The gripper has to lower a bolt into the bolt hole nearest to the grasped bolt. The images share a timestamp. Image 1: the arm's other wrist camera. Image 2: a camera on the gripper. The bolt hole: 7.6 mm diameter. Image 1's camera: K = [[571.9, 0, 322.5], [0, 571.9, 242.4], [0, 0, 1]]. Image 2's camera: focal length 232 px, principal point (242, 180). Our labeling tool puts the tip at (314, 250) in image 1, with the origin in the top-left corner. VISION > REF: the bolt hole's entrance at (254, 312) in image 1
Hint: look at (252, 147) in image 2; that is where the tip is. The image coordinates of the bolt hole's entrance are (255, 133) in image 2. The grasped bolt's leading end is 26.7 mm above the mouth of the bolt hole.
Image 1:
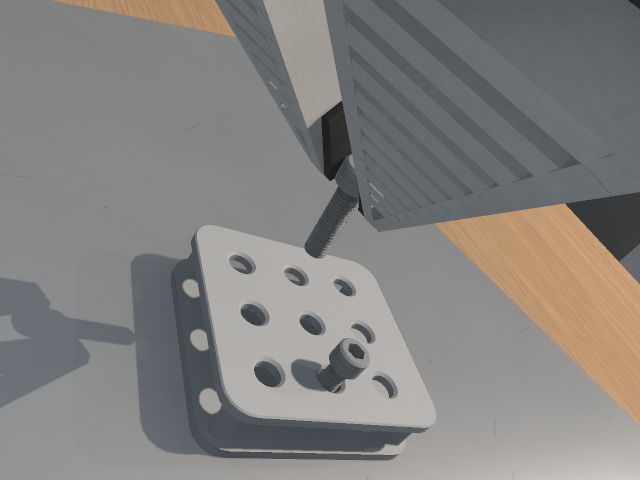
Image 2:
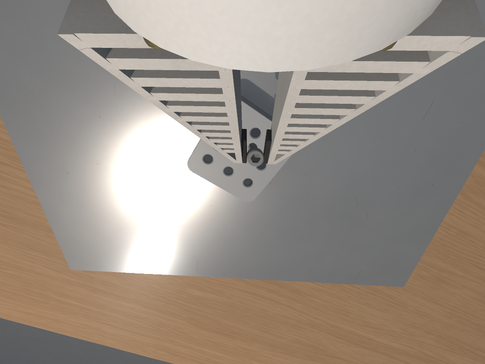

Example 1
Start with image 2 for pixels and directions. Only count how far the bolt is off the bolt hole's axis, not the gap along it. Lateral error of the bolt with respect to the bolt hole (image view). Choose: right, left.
Left
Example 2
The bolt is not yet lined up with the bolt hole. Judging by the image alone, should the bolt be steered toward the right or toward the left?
Toward the right
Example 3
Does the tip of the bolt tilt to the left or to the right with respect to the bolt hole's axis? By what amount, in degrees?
Left, 3.2°
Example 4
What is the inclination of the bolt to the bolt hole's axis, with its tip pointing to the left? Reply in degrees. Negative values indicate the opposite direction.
3.2
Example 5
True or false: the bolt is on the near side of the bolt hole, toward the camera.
False
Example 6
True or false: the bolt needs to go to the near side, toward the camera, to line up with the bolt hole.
True
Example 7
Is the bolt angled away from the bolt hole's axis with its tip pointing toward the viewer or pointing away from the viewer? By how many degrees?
Away, 8.1°
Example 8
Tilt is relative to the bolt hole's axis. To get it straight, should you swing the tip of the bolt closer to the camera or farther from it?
closer
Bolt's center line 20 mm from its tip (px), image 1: (350, 190)
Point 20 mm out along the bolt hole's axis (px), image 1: (291, 262)
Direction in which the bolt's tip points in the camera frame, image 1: [-0.41, 0.69, 0.59]
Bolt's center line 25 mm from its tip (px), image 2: (255, 157)
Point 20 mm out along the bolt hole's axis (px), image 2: (256, 142)
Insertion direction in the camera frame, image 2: [0.02, -0.48, 0.87]
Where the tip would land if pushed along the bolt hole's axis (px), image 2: (252, 134)
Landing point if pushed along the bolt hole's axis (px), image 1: (263, 318)
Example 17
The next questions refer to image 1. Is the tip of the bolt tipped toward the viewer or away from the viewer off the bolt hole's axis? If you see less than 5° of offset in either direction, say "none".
Away
